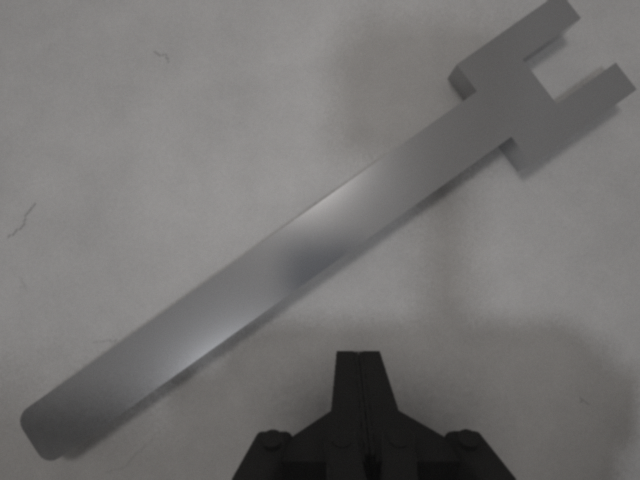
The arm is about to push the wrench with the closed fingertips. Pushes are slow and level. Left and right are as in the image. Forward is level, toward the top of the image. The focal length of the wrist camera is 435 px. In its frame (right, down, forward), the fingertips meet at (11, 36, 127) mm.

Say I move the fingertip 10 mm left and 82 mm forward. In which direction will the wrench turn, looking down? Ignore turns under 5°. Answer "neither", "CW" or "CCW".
CW
